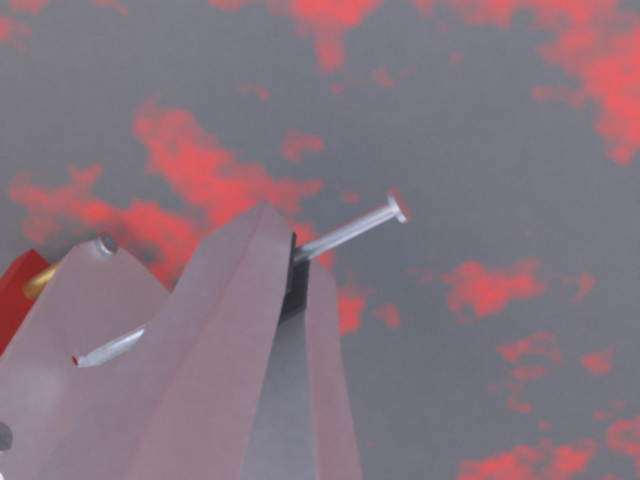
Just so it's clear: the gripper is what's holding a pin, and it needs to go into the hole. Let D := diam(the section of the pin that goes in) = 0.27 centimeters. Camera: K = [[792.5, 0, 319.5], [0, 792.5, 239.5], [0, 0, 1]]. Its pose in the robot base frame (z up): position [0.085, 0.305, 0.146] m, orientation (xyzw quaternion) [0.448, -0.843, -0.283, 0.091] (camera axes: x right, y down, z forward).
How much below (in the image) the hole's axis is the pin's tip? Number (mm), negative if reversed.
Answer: 1.2
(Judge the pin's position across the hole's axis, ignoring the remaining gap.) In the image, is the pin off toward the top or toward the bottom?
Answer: Bottom
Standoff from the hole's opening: 1.9 mm
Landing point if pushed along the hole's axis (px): (71, 370)
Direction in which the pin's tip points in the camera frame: [-0.84, 0.43, 0.34]
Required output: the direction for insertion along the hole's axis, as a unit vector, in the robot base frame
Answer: [0.00, 1.00, 0.00]
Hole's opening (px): (78, 359)
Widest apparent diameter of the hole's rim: 17 px
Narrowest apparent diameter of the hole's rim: 12 px
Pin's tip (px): (78, 366)
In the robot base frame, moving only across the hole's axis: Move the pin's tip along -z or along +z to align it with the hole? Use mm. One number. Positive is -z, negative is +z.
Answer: 3.3
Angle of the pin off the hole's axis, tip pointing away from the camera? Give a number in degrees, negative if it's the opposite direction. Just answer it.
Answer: -3.6
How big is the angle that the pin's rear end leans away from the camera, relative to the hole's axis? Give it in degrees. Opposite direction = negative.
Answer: 3.6
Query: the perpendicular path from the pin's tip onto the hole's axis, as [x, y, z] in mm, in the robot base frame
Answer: [-0.3, 0.0, -3.3]
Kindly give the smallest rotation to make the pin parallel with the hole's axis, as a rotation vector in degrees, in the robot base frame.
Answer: [-3, 0, 3]
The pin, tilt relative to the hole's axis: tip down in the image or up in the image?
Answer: Up
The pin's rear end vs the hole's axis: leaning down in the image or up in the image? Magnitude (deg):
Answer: 1.6 deg down
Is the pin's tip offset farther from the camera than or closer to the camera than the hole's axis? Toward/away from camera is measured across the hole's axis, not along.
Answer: Closer
